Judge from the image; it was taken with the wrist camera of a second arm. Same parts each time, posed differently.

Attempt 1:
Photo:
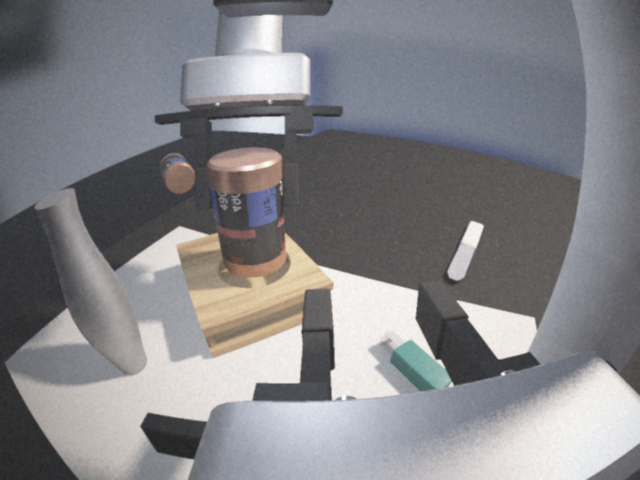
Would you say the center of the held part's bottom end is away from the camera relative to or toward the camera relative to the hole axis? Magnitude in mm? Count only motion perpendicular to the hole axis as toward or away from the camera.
toward, 2.4 mm
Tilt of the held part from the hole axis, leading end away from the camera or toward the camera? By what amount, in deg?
0°
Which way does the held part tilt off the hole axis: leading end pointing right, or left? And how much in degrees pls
0°
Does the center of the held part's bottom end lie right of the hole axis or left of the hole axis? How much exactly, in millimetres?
right, 1.6 mm
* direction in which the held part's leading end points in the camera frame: [-0.02, 0.85, 0.52]

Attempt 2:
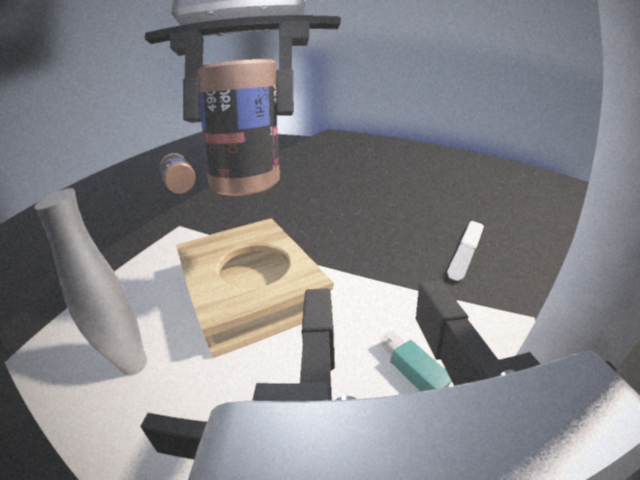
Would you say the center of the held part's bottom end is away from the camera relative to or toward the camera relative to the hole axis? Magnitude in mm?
away, 2.7 mm
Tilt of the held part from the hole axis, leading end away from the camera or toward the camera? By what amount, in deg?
0°
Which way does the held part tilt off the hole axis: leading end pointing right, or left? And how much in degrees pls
0°
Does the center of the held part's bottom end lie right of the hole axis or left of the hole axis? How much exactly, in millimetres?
right, 0.5 mm
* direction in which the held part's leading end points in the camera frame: [-0.02, 0.85, 0.52]

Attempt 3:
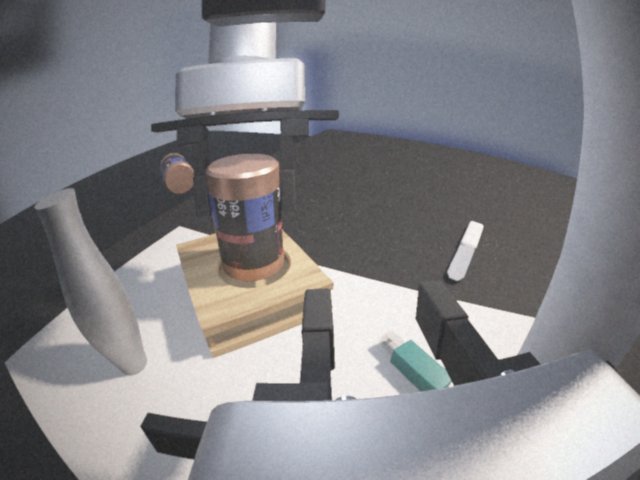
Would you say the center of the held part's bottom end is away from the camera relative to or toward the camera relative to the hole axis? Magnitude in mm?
0.0 mm
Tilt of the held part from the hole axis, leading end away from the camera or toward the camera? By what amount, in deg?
0°
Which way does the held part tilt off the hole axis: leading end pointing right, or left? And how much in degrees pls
0°
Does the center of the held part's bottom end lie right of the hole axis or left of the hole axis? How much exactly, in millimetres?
0.0 mm
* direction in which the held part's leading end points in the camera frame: [-0.02, 0.85, 0.52]

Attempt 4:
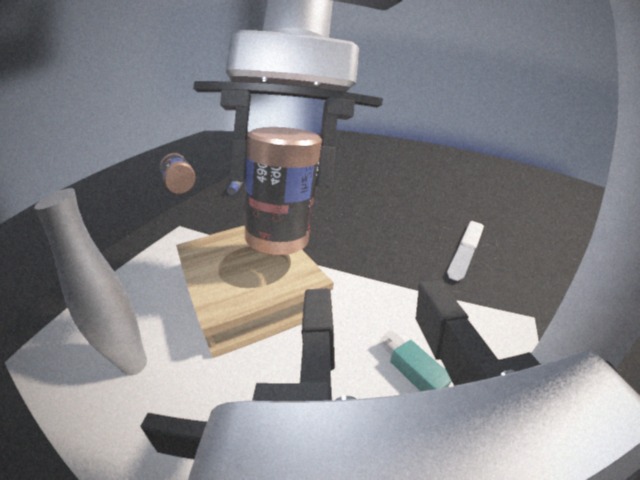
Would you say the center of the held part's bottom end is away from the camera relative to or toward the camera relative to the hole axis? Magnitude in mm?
away, 3.3 mm
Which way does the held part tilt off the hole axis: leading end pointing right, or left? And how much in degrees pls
left, 7°
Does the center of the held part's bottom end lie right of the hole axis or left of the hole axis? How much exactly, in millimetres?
right, 20.1 mm
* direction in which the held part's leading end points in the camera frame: [-0.14, 0.86, 0.50]

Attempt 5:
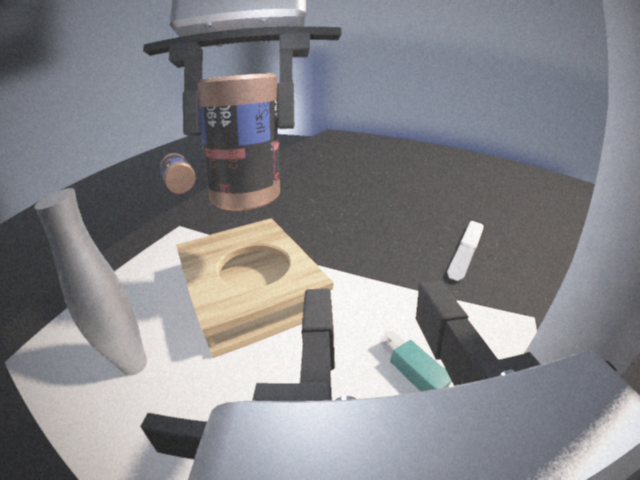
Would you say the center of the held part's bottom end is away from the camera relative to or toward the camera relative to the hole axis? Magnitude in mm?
toward, 0.7 mm
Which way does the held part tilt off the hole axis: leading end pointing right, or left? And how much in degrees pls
0°
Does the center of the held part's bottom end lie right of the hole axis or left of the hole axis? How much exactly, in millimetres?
left, 0.1 mm
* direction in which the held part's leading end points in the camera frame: [-0.02, 0.85, 0.52]

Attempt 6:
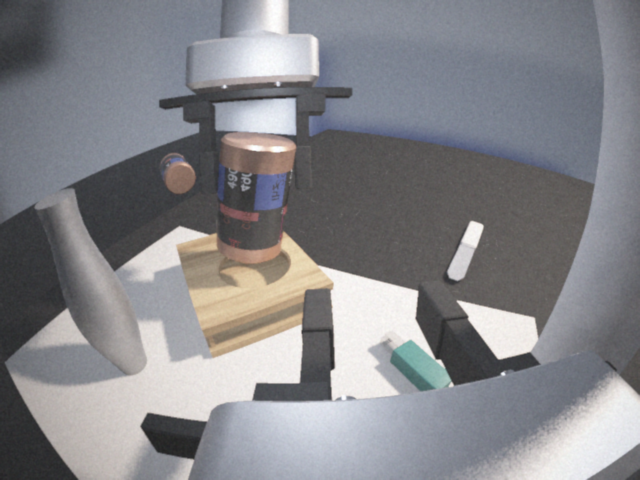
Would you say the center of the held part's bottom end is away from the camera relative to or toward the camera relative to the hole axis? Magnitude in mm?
toward, 1.4 mm
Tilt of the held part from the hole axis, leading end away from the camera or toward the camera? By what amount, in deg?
0°
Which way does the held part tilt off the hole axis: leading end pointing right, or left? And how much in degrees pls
left, 10°
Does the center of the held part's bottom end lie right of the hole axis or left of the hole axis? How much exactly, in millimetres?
left, 1.7 mm
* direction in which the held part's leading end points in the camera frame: [-0.18, 0.87, 0.47]

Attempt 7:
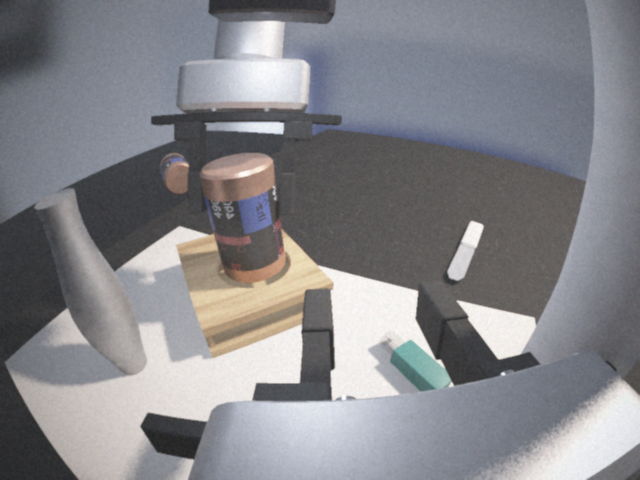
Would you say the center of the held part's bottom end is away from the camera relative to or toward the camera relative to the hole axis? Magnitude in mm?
toward, 3.5 mm
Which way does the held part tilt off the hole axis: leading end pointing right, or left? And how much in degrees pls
right, 4°
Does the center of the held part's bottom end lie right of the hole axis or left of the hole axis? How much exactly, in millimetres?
right, 1.1 mm
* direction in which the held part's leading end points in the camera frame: [0.05, 0.85, 0.53]

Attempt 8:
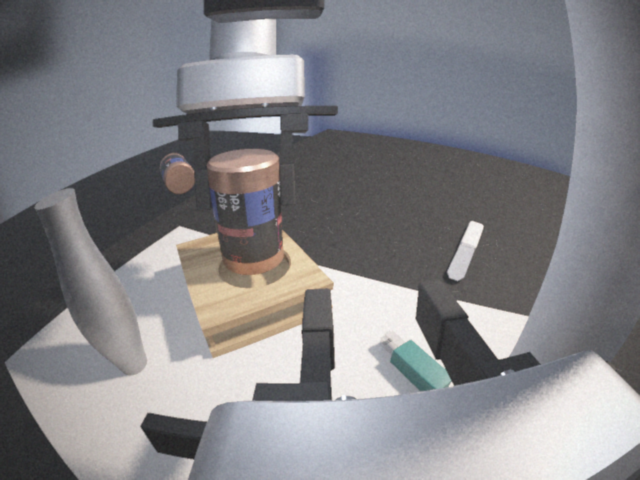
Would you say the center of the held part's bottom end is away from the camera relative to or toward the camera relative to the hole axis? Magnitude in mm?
away, 4.0 mm
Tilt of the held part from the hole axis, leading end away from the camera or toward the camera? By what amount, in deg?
0°
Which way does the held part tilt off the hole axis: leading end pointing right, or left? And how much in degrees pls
0°
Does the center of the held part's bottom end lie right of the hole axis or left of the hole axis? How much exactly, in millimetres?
right, 0.6 mm
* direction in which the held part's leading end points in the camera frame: [-0.02, 0.85, 0.52]
